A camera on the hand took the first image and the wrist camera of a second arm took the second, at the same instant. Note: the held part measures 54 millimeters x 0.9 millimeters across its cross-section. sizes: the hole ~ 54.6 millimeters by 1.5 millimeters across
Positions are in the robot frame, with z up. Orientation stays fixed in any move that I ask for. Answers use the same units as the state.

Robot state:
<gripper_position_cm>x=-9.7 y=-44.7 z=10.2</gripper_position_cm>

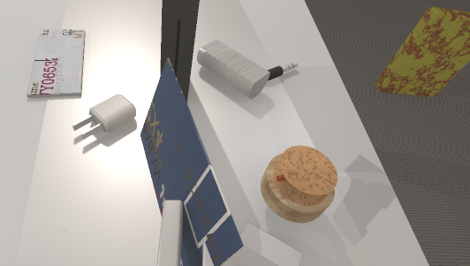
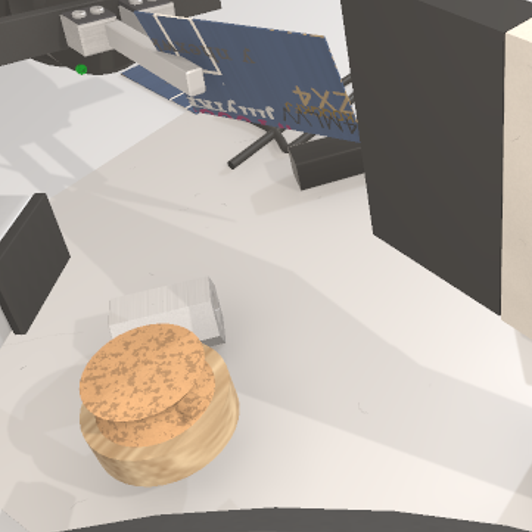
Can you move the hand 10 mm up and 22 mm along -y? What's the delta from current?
x=0.0 y=-2.2 z=1.0
